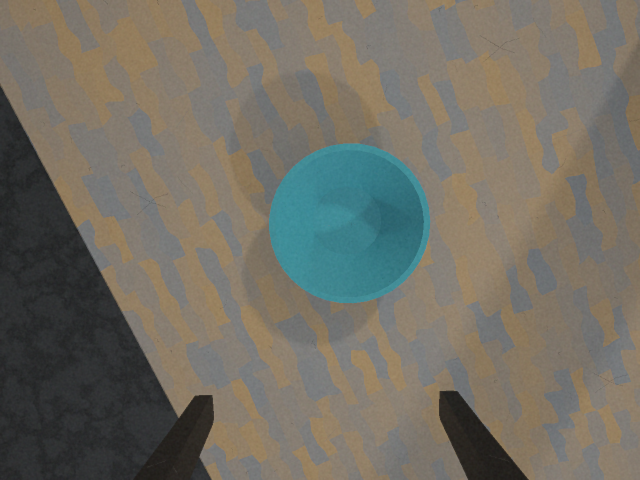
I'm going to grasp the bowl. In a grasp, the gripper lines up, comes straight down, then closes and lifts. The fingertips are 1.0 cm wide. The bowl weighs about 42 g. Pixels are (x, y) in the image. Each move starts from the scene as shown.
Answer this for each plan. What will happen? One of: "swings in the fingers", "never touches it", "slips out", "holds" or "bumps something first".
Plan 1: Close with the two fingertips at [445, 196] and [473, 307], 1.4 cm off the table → never touches it
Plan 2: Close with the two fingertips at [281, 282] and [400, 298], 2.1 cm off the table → slips out
